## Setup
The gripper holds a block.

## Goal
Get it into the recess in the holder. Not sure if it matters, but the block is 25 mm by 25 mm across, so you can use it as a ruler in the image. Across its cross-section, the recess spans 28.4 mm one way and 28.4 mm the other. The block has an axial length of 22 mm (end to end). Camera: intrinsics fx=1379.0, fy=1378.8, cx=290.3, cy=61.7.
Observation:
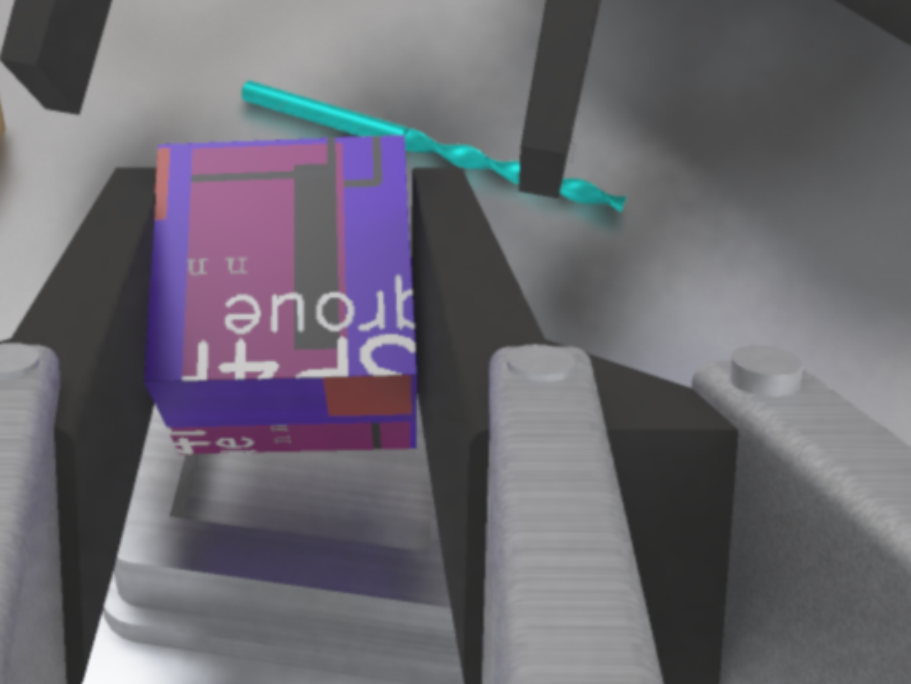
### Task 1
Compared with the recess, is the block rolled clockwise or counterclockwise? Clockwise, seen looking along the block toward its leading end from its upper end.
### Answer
counterclockwise
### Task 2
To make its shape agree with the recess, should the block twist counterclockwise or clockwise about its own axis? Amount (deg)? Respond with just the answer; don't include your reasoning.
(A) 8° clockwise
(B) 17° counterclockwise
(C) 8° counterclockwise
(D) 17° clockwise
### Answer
A
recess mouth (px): (316, 425)
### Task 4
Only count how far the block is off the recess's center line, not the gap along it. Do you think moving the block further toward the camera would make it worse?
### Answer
No
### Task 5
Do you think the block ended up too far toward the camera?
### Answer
No
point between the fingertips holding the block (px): (288, 257)
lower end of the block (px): (296, 338)
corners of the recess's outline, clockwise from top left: (220, 317), (447, 344), (428, 552), (169, 516)
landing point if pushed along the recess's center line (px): (298, 417)
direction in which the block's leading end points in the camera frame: [0.08, 0.54, 0.84]
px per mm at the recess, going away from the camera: 7.2
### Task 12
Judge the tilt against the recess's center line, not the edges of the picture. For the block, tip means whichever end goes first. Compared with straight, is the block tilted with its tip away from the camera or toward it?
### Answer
It's tilted with its tip away from the camera.
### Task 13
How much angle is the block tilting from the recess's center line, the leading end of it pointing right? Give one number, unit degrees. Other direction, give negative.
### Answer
4
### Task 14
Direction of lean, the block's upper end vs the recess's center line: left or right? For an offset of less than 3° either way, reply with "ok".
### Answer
left
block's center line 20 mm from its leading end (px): (282, 263)
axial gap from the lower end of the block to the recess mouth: 14.2 mm
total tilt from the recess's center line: 18°
